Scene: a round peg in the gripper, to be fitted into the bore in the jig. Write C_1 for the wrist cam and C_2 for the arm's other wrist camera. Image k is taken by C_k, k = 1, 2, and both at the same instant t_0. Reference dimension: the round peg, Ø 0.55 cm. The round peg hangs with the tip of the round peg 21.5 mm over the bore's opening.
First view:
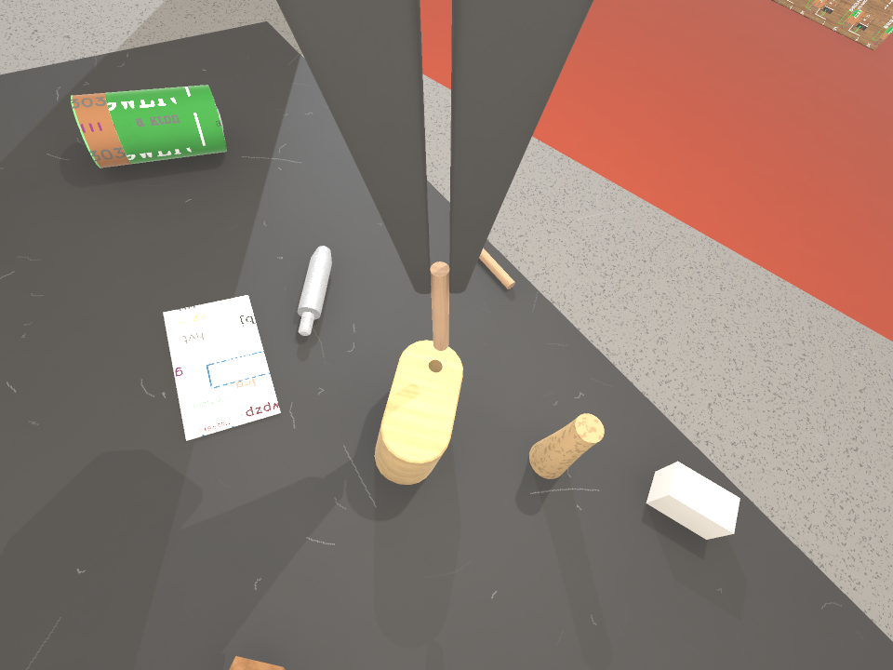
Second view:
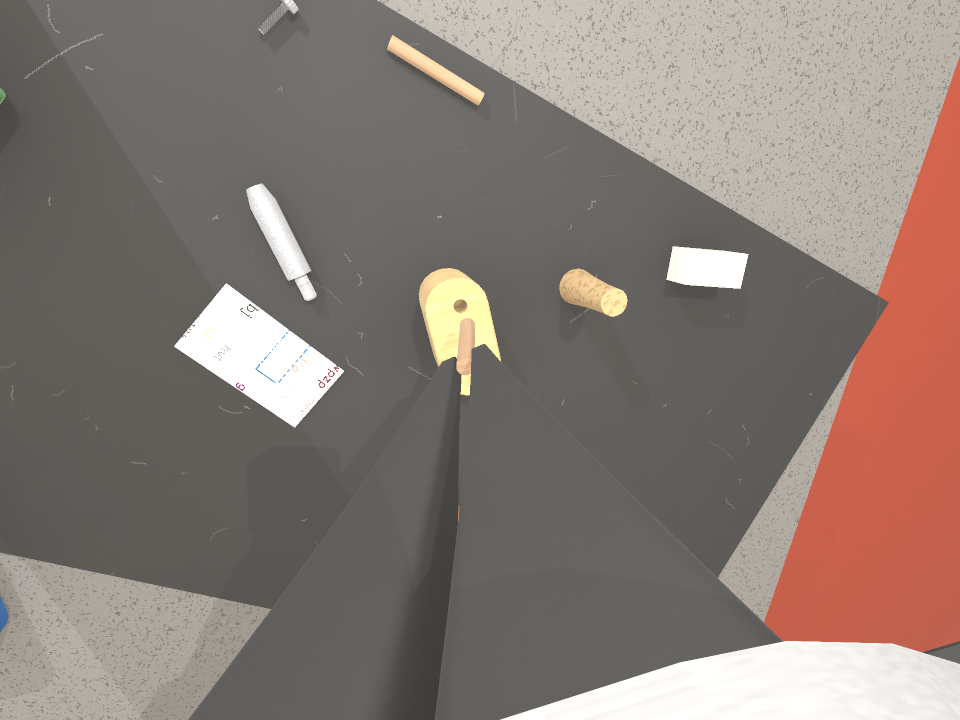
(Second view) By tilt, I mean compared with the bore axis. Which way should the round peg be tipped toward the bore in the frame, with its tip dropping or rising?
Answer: dropping
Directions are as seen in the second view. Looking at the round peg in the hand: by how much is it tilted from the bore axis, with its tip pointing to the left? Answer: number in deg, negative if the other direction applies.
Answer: -10.7
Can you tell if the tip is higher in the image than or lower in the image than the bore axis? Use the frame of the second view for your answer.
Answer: lower
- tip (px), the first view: (440,344)
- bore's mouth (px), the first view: (435,366)
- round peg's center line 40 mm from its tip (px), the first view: (439,272)
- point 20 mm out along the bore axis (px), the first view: (445,341)
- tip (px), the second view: (467,324)
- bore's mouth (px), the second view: (460,306)
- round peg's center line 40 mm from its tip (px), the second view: (465,364)
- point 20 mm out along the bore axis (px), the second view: (469,316)
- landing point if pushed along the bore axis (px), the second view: (458,313)
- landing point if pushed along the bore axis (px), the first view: (430,370)
